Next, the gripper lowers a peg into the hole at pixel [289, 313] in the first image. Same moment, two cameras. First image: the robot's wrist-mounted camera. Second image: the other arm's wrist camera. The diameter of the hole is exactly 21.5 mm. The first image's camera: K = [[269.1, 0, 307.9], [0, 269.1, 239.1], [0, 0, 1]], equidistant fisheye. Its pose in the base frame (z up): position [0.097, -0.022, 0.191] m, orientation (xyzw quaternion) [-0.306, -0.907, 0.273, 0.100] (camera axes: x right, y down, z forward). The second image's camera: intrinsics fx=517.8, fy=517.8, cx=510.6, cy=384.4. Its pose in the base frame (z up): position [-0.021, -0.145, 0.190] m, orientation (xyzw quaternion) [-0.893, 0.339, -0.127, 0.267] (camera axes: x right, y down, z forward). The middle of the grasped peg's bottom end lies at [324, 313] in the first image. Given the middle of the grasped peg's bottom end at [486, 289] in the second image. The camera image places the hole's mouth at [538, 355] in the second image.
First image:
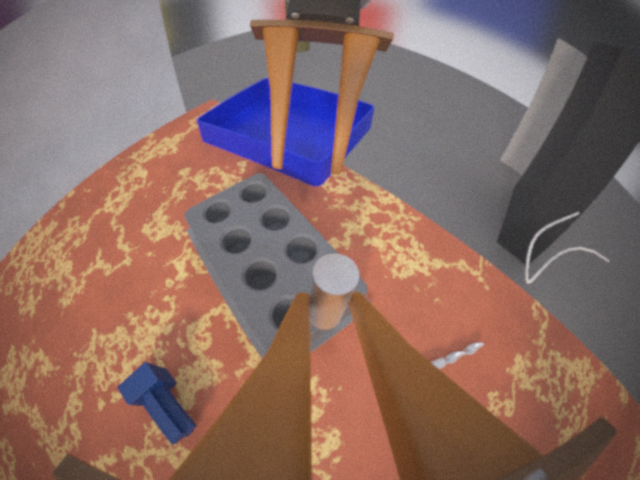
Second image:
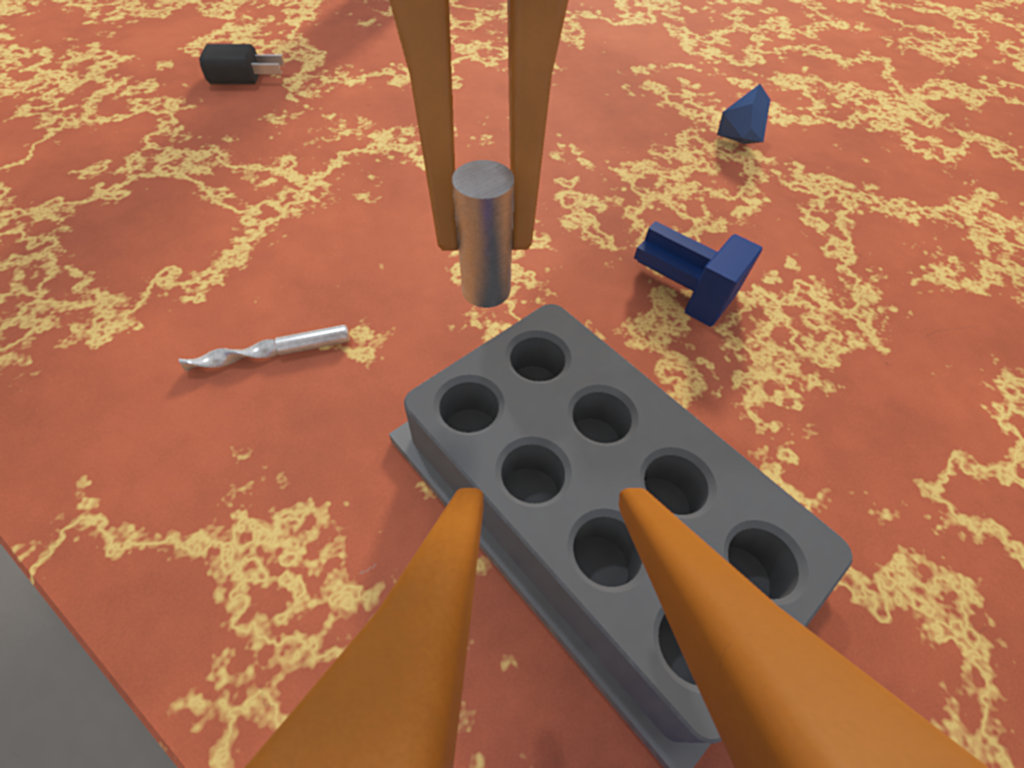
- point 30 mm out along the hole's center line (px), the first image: [286, 295]
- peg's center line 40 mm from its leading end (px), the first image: [335, 277]
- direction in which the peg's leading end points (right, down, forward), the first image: [-0.04, 0.58, 0.81]
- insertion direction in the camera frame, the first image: [-0.01, 0.56, 0.83]
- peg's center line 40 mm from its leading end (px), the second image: [483, 189]
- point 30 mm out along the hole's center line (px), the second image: [546, 300]
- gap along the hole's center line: 27.4 mm
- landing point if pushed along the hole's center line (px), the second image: [485, 339]
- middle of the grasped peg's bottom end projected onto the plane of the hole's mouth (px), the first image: [321, 327]
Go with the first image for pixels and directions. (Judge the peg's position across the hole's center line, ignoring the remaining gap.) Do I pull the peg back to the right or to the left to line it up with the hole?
left
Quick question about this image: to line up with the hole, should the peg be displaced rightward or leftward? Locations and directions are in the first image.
It should be displaced leftward.
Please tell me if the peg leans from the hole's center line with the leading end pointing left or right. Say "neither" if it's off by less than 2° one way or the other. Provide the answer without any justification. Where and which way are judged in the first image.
neither
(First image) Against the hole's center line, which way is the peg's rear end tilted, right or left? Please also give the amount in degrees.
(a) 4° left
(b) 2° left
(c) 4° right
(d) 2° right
d
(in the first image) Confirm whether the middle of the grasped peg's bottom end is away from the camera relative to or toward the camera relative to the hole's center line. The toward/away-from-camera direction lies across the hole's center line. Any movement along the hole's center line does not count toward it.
toward
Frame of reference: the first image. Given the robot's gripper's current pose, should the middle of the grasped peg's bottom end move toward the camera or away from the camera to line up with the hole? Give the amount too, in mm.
away, 8.5 mm
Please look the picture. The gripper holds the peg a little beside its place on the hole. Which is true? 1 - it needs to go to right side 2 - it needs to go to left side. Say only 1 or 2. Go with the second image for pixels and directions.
1
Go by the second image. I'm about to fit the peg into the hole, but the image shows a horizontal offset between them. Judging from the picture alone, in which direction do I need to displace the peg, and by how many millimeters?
Right, 20.5 mm.
